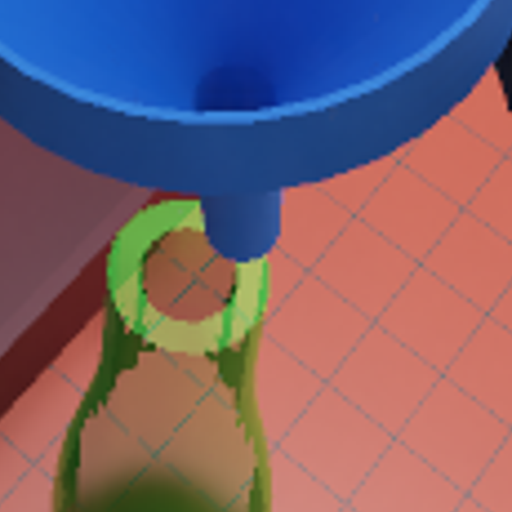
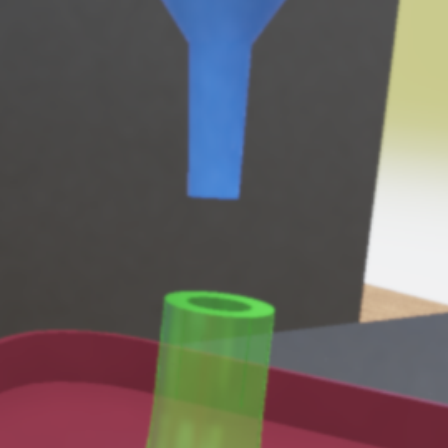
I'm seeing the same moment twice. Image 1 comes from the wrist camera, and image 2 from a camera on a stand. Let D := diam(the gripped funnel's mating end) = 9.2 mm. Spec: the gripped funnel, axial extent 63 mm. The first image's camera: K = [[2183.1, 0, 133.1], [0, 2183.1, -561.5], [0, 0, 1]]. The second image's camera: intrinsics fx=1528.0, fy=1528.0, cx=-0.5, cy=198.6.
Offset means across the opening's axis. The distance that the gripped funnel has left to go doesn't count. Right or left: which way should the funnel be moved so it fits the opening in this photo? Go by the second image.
right

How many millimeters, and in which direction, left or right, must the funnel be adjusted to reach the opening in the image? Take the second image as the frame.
3 mm, right

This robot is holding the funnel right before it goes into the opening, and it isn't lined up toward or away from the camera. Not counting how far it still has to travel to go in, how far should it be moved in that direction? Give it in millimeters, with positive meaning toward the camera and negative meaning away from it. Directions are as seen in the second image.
-5 mm

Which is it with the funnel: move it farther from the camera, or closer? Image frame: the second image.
Move it farther from the camera, 5 mm.

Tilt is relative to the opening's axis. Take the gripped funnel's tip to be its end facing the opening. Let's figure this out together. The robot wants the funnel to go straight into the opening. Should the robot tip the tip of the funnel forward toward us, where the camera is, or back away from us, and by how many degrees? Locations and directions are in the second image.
Back away from us, 5 degrees.

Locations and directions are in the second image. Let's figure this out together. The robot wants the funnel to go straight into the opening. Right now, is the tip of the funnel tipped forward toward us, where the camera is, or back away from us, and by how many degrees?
Forward toward us, 5 degrees.

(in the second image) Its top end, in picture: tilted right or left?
left
